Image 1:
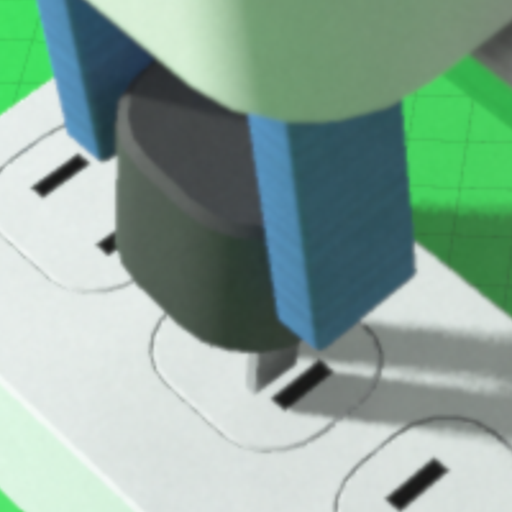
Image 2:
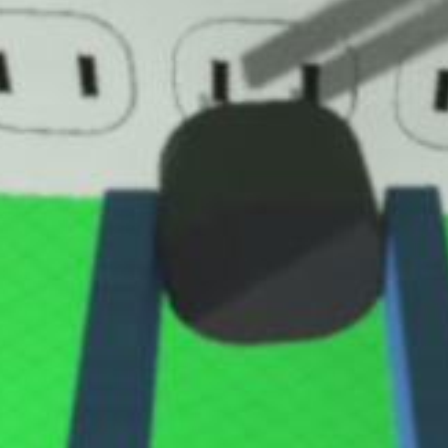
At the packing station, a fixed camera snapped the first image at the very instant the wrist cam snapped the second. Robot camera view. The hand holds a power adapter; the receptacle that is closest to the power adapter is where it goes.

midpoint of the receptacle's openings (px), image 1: [265, 353]
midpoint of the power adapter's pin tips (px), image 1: [233, 341]
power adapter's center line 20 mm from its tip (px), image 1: [240, 235]
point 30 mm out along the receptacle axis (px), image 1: [225, 184]
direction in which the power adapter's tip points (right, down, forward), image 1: [-0.11, 0.66, 0.74]
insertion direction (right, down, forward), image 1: [0.08, 0.69, 0.72]
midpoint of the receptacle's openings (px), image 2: [265, 83]
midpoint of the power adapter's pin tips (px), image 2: [249, 108]
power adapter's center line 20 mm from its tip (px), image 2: [262, 187]
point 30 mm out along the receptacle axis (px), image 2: [250, 224]
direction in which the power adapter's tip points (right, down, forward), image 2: [-0.10, -0.62, 0.78]
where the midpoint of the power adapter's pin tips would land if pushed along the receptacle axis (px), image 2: [250, 97]
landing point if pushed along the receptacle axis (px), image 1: [236, 355]
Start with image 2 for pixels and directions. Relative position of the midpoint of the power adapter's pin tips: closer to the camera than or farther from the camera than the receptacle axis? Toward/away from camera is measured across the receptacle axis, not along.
farther
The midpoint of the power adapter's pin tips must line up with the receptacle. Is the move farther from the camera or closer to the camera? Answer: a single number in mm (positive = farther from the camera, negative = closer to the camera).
-2.7
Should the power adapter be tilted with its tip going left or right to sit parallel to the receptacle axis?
right
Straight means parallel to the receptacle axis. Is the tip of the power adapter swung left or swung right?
It's swung left.
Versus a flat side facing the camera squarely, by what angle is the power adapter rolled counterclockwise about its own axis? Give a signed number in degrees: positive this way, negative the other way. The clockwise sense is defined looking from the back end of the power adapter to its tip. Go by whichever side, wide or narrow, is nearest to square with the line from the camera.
-7
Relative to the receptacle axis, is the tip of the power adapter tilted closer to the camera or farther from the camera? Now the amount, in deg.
7° farther
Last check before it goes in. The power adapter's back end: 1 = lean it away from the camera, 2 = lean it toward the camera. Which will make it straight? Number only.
1
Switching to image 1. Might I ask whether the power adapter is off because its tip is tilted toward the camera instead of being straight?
No
